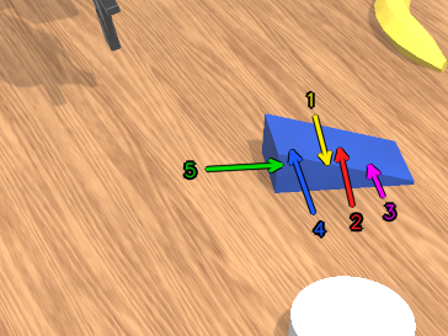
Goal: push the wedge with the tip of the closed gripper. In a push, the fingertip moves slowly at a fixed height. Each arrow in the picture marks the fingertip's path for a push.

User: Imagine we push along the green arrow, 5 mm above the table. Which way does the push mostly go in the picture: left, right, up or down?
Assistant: right

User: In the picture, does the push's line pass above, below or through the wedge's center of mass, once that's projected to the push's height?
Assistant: Through it

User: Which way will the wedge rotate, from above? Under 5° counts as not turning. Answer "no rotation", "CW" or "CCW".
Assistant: no rotation
